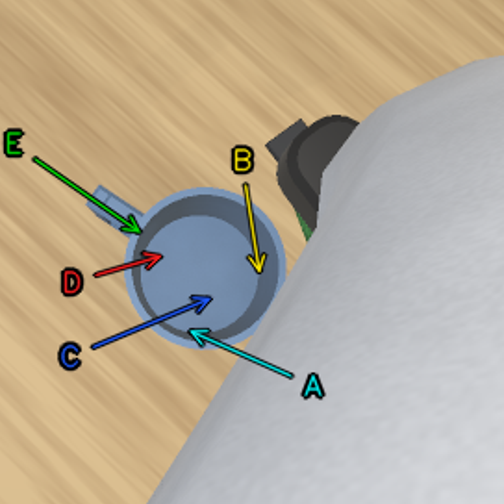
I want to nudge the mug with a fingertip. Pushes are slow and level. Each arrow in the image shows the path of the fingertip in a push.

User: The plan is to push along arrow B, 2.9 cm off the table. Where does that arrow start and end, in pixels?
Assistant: From [245, 185] to [259, 270]

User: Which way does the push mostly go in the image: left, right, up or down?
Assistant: down

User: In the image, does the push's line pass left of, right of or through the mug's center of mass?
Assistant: Right of it

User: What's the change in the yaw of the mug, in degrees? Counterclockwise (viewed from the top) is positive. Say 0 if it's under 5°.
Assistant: -43
